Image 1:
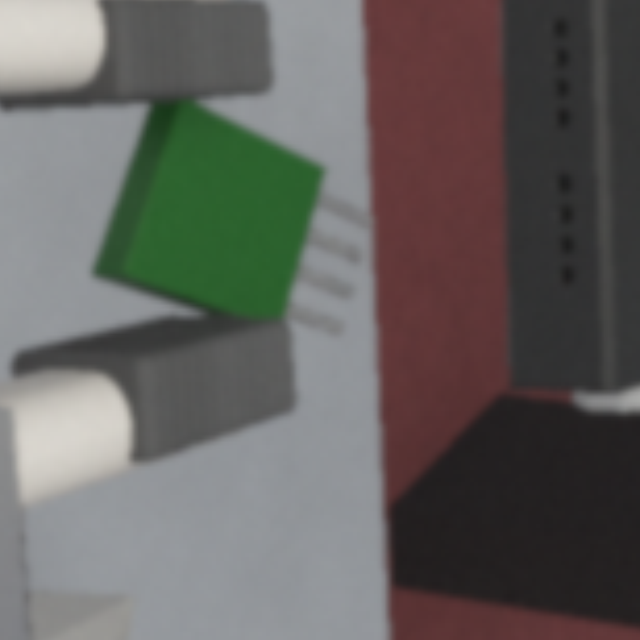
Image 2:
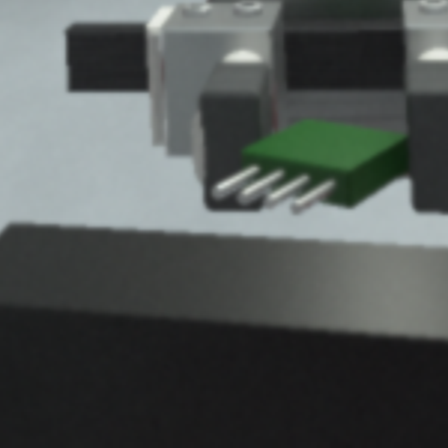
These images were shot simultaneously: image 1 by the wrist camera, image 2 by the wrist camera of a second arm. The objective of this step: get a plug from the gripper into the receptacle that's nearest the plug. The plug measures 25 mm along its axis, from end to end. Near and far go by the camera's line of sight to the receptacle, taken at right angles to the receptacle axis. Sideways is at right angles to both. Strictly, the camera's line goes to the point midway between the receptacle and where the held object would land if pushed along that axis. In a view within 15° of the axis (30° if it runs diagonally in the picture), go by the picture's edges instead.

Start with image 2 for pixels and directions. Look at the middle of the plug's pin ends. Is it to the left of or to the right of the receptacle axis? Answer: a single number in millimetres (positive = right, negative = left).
-0.8

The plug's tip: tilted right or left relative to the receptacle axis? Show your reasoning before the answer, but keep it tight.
Tip at (255, 200)
20 mm back along its center line: (340, 153)
If it were straight, that would be at (286, 141)
The difference has a component of 53.7 px right
At about 8.05 px/mm, that's 53.7 / 8.05 = 6.7 mm
Its tail end leans asin(6.7 / 20) = 20° that way, so its tip points left
Answer: Left

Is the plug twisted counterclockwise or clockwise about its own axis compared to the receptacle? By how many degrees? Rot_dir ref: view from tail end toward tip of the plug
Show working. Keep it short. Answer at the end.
Across its tip, its midline runs from (255, 194) to (255, 207)
Matched to the receptacle, that would run from (255, 194) to (255, 207)
So it's rolled about 0°
Answer: 0°

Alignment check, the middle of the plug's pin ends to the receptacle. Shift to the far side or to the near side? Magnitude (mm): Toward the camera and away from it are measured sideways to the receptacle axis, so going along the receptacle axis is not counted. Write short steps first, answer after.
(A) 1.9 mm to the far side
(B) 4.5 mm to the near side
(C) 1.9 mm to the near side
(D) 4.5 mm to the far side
Image 2: tip at (255, 200), receptacle at (217, 294)
Image 1: tip at (354, 274), receptacle at (564, 229)
Let g be the gap along the axis, d the offset away from image 2's camera, and s the offset to the right in image 2
s ≈ -0.8 mm
In image 2 it looks 10.4 mm out along the axis: 0.47 g - 0.88 d - 0.01 s = 10.4
In image 1 it looks 20.1 mm out along the axis: 0.56 g + 0.74 d + 0.36 s = 20.1
Solving: g = 30.5 mm, d = 4.5 mm
Answer: B

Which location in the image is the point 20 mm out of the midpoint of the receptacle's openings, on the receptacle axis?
(261, 205)

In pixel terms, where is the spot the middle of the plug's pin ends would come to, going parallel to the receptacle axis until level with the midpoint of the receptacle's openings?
(186, 333)

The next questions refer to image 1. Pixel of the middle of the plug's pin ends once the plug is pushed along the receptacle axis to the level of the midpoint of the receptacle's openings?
(539, 254)

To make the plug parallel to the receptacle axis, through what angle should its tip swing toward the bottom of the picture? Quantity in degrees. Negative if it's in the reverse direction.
-21

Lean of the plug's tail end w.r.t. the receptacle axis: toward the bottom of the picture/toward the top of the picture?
Up

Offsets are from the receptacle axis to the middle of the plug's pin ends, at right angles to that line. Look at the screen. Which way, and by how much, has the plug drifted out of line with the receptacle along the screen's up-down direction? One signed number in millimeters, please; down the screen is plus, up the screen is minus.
+2.6 mm

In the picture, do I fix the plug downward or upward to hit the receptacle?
Fix it upward in the picture.
